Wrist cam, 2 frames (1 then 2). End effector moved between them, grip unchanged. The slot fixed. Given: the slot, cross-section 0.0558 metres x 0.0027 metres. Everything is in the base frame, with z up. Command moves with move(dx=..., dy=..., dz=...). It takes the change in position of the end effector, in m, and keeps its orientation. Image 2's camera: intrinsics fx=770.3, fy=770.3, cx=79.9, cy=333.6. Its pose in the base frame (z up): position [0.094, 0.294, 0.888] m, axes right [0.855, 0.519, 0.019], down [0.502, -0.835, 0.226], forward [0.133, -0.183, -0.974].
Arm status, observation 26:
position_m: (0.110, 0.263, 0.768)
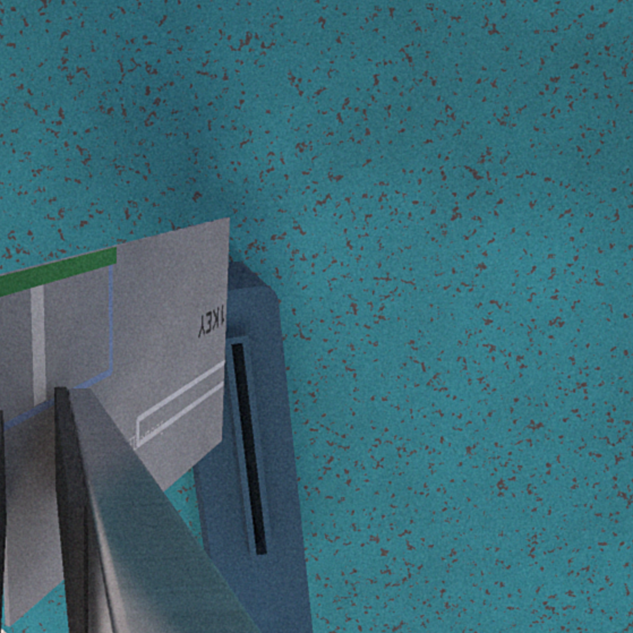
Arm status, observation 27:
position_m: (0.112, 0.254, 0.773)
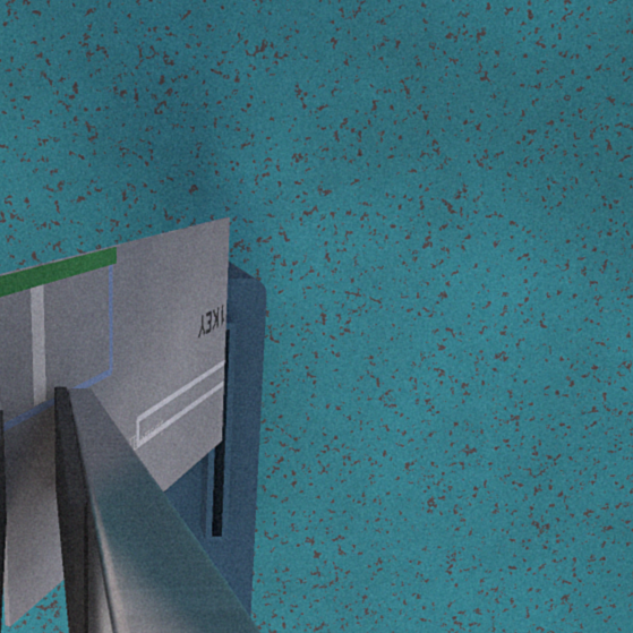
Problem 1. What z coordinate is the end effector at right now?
0.773 m

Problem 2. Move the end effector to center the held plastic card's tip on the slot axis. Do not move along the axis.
move(dx=0.017, dy=-0.024, dz=0.000)

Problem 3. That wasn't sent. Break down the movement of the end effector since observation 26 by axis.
(0.002, -0.009, 0.005)
